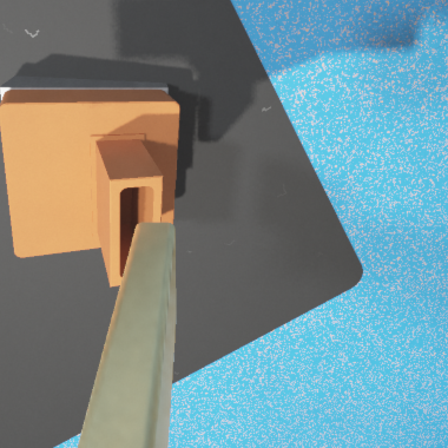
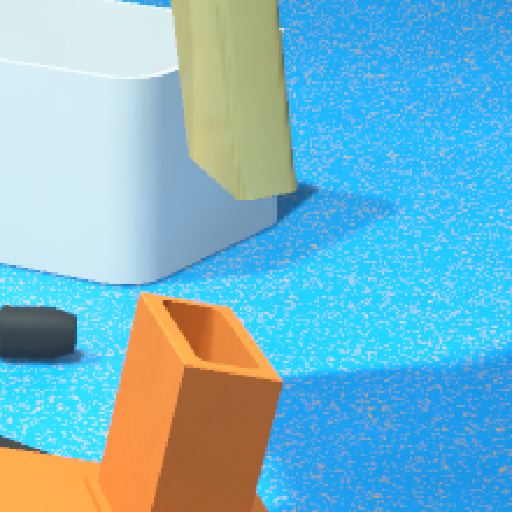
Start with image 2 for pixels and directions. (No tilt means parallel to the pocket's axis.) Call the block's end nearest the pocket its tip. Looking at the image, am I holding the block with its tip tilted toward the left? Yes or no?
No
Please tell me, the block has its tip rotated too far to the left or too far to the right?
Too far to the right.
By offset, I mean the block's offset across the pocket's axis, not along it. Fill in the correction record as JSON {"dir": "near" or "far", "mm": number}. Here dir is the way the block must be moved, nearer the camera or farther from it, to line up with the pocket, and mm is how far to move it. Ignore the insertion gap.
{"dir": "near", "mm": 3.4}
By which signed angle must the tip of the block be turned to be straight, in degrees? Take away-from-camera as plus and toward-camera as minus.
-5°
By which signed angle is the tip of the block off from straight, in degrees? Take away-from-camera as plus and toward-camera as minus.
+5°
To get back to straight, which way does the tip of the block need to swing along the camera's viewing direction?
Toward the camera
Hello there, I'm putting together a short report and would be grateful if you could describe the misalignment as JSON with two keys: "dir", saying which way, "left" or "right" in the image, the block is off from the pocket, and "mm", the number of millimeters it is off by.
{"dir": "left", "mm": 1.0}
